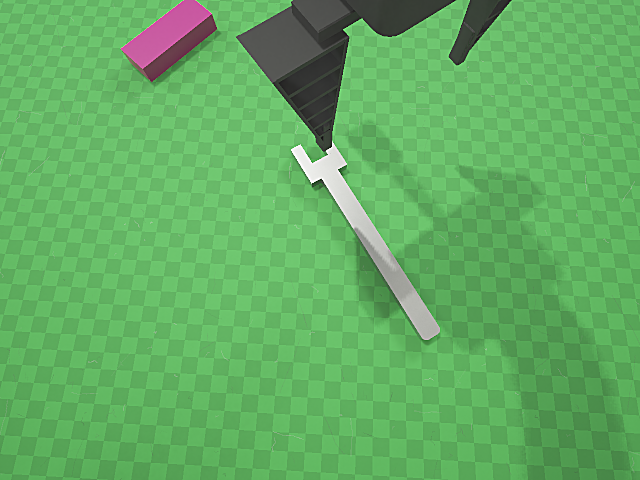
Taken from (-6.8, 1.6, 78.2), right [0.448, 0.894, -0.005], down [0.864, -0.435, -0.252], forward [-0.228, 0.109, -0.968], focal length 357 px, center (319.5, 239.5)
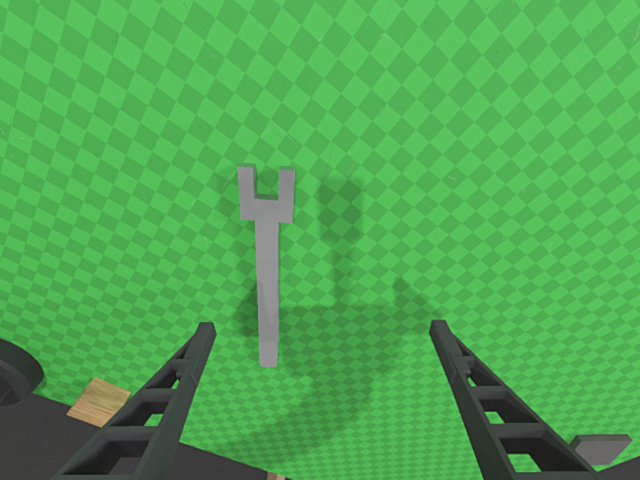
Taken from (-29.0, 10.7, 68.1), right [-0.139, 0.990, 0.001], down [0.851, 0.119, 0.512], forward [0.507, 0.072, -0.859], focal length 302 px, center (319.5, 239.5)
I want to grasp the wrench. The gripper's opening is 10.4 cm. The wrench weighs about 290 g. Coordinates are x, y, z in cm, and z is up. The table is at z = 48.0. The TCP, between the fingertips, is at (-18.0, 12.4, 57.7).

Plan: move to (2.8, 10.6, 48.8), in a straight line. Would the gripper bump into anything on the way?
No.

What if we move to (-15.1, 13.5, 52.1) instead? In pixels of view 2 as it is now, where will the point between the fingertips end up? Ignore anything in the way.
(331, 296)

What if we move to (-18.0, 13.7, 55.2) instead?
(345, 295)

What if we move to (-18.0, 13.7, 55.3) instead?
(344, 296)

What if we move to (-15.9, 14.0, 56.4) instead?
(344, 338)

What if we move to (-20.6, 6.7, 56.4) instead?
(208, 254)

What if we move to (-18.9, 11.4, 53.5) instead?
(306, 259)

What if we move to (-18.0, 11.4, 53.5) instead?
(304, 272)

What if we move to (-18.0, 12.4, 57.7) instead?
(322, 327)
